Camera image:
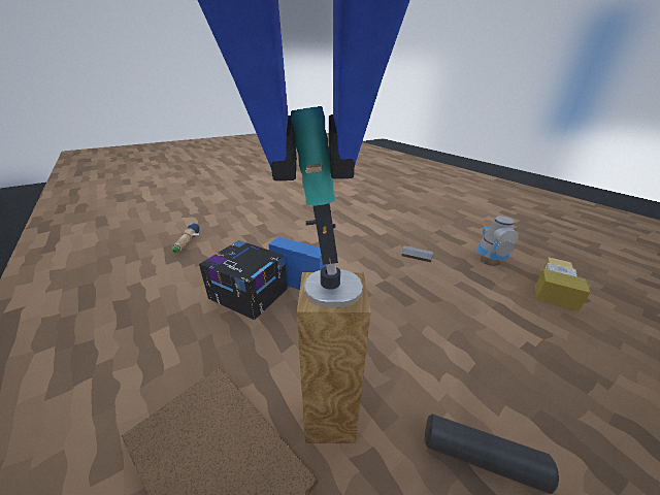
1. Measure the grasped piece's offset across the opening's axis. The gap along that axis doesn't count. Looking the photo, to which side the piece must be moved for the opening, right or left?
Left
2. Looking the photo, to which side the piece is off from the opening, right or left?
Right
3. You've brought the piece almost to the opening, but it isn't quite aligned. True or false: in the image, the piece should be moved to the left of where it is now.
True
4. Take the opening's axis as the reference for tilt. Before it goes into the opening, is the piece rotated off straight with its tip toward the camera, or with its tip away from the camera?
It's rotated with its tip toward the camera.
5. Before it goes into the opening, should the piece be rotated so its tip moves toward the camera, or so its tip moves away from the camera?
It should be rotated so its tip moves away from the camera.
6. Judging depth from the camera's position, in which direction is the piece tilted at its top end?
Away from the camera's position
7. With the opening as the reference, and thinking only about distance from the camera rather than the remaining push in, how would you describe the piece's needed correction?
Further from the camera
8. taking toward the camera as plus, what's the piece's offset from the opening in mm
+5 mm
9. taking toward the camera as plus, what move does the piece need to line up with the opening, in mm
-5 mm
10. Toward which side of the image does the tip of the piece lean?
Right
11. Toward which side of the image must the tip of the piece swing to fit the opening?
Left
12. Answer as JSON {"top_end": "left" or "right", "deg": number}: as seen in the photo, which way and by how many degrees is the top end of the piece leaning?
{"top_end": "left", "deg": 9}
